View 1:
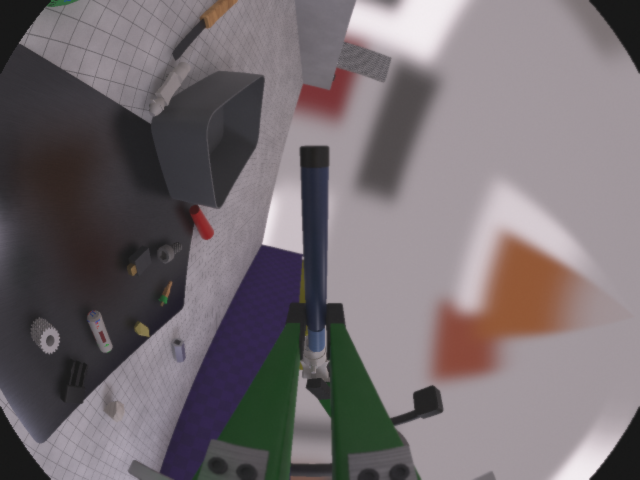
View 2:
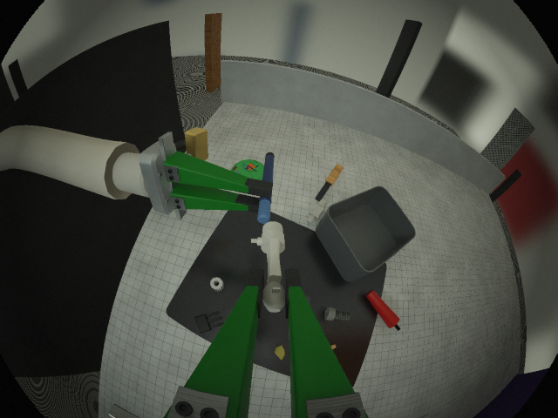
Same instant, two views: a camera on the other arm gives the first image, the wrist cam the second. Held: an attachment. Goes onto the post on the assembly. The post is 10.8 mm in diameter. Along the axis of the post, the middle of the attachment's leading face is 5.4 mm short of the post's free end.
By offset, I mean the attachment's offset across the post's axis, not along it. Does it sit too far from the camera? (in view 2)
Yes.
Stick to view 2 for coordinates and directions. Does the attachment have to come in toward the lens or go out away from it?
in
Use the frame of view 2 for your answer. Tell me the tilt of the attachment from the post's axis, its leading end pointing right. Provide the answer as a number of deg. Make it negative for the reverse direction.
-2.5
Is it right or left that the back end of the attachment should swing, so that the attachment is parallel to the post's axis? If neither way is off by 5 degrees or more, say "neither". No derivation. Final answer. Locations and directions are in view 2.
neither
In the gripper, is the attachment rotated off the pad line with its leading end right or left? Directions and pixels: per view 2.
left
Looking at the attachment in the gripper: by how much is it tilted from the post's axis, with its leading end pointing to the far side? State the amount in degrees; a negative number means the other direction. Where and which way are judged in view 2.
0.3
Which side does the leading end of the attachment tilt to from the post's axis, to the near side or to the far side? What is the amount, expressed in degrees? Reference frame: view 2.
far side, 0.3 degrees
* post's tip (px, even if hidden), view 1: [316, 347]
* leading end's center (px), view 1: [313, 342]
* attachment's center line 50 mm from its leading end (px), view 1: [315, 373]
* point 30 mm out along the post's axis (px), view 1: [317, 369]
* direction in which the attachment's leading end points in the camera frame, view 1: [-0.01, -0.88, -0.47]
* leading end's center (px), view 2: [272, 228]
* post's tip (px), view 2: [263, 220]
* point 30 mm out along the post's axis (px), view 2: [261, 248]
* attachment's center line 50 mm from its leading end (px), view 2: [273, 281]
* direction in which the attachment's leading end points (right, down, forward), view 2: [-0.04, -0.66, 0.75]
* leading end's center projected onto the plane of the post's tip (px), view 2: [272, 223]
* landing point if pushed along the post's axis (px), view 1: [313, 338]
